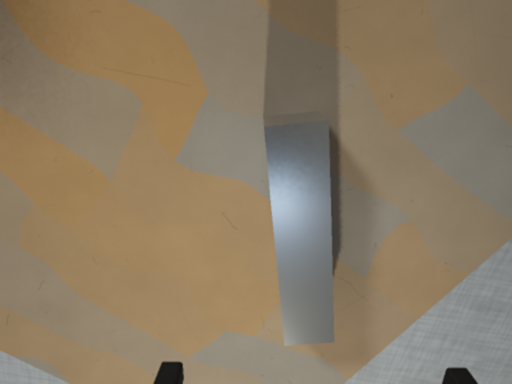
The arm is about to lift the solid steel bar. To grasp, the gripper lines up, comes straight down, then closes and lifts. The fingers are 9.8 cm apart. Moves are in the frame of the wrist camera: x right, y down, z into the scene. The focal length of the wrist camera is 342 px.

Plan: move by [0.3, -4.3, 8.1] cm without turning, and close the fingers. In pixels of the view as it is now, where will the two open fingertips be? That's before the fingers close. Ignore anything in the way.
[216, 231] and [376, 235]

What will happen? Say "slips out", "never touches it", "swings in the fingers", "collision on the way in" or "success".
success

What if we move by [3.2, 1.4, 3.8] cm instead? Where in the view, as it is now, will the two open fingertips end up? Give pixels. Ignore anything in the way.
[265, 359] and [466, 363]

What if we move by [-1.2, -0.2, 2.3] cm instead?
[166, 338] and [386, 343]

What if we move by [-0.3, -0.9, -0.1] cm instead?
[175, 348] and [438, 353]

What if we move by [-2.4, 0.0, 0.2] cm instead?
[120, 368] and [376, 374]

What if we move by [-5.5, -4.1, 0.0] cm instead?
[37, 261] and [297, 267]

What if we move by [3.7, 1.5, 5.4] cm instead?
[274, 347] and [458, 350]
